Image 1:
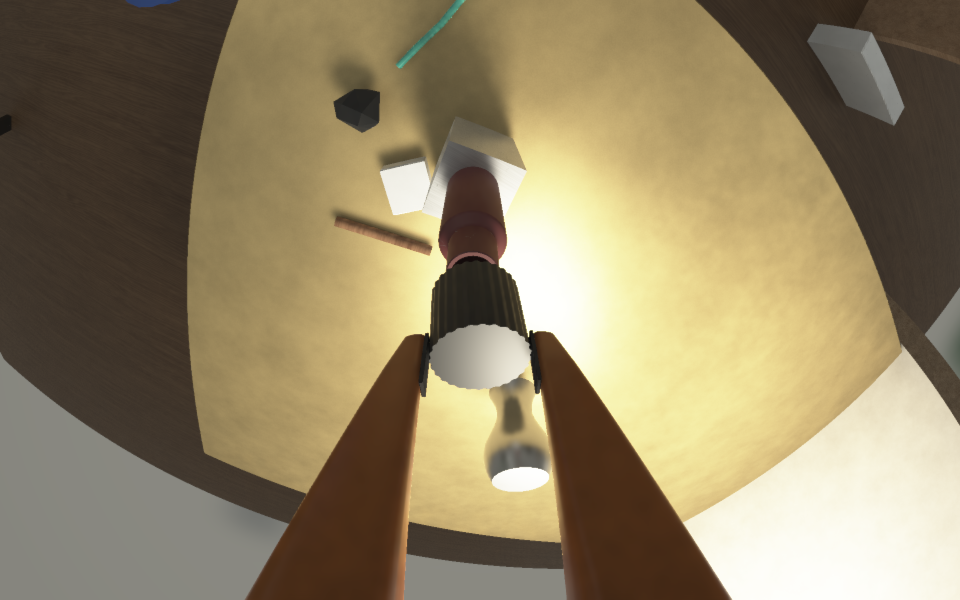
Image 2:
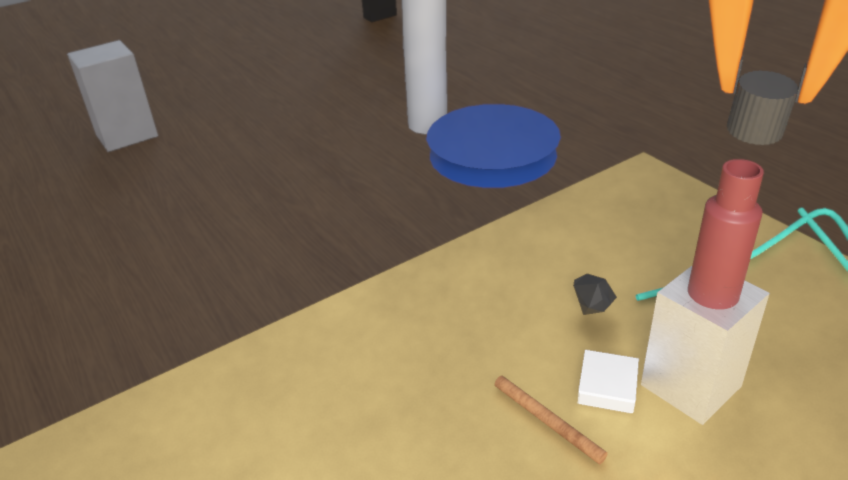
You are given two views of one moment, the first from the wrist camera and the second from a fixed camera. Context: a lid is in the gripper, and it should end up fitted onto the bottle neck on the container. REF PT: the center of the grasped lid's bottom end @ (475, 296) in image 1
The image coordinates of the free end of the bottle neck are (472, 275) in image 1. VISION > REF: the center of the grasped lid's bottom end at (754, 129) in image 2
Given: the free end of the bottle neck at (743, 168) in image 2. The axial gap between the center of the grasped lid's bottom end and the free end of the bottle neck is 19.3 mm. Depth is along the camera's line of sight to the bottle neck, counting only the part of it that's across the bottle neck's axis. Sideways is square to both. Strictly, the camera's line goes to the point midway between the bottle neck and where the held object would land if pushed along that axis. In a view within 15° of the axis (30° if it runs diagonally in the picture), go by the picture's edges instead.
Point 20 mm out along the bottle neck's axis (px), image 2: (751, 133)
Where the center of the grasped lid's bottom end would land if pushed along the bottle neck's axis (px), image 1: (474, 262)

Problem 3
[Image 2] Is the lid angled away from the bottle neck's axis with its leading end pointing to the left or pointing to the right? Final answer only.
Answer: Left

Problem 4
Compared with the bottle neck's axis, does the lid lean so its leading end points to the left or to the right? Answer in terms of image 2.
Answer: Left
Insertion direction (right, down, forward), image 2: [0.05, 0.80, 0.59]
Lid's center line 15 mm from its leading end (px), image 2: (762, 102)

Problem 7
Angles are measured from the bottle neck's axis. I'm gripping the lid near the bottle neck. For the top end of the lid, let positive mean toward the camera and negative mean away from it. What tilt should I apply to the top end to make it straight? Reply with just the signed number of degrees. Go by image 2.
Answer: -4

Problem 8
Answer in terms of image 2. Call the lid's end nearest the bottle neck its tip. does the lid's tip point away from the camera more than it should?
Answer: yes
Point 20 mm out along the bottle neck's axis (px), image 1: (472, 311)
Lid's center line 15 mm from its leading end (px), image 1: (478, 332)
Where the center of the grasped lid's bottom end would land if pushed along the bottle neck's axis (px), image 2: (746, 163)

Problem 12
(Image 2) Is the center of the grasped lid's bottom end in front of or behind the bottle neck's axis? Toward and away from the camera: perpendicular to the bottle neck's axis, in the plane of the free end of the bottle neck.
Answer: Behind

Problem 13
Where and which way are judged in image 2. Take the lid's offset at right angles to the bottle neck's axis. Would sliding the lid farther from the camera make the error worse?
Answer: Yes

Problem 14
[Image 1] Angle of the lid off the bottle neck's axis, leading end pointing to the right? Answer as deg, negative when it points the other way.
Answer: -3

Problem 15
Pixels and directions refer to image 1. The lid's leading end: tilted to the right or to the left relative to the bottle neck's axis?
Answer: Left
